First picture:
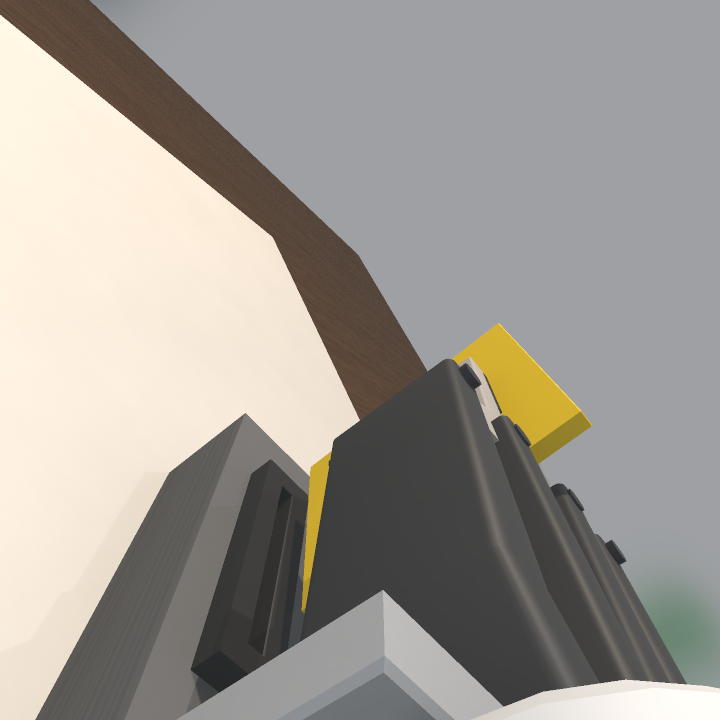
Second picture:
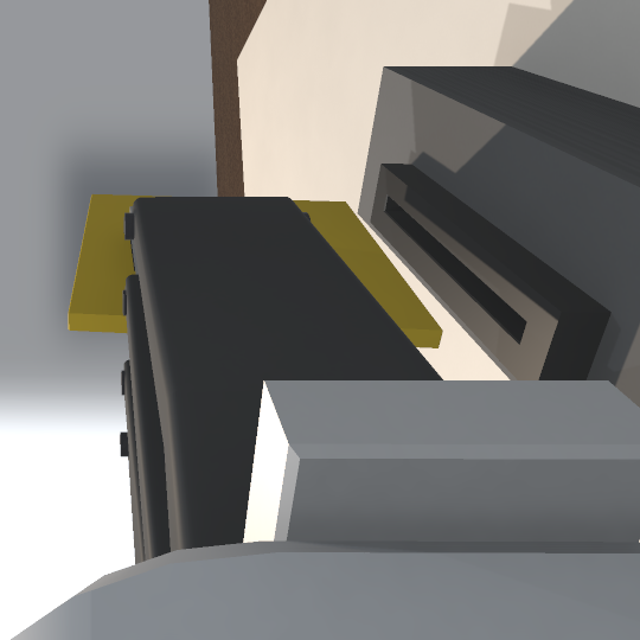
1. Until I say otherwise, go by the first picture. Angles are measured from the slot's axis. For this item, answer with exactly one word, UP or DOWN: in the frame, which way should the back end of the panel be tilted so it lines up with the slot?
DOWN
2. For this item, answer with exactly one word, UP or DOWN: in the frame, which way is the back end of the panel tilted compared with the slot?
UP
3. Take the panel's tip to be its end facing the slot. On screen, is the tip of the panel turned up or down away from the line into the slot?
down
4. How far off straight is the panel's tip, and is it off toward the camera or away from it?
3°, toward the camera
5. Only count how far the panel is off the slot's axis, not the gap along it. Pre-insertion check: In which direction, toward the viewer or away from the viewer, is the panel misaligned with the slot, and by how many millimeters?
Toward the viewer, 2 mm
